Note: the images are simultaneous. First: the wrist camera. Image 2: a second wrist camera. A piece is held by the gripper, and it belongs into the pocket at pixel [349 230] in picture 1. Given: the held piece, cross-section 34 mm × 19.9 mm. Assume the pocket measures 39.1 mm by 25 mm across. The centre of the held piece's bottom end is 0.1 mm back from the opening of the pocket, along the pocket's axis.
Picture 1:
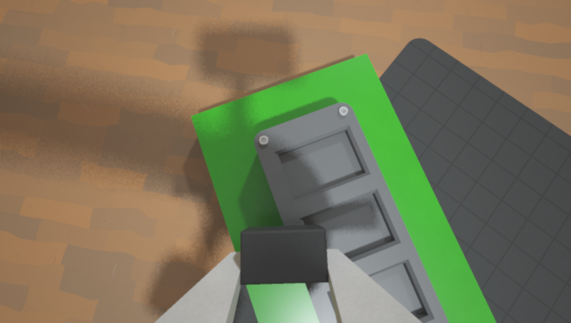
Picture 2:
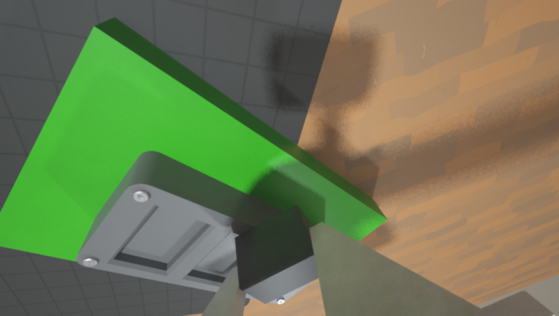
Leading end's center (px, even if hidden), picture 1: (284, 246)
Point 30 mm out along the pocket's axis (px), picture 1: (368, 238)
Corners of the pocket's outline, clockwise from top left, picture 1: (303, 220), (375, 192), (396, 240), (322, 270)
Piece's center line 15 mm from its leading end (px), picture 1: (284, 251)
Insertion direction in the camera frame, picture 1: [0.01, 0.18, 0.98]
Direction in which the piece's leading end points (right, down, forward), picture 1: [0.01, 0.18, 0.98]
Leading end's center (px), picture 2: (274, 229)
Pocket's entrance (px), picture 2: (228, 263)
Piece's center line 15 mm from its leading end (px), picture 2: (281, 257)
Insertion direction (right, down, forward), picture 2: [-0.22, -0.58, 0.78]
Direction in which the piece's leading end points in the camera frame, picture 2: [-0.22, -0.58, 0.78]
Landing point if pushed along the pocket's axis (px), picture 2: (274, 229)
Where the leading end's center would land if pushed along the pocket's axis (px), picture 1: (284, 246)
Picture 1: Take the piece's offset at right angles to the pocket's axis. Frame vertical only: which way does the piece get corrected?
Toward the top
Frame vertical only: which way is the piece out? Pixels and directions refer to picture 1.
Toward the bottom
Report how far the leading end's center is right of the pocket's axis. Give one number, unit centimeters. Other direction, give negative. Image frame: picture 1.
-3.18
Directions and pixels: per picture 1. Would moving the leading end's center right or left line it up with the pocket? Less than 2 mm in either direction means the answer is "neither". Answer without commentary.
Right
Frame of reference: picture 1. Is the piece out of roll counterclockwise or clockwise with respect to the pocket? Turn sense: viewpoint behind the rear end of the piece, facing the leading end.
Clockwise
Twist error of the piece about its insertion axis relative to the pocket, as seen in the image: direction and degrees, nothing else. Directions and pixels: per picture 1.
clockwise 19°
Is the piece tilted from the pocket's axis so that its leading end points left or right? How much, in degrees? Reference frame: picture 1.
0°
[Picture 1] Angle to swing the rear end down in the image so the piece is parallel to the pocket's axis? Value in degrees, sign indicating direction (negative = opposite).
0
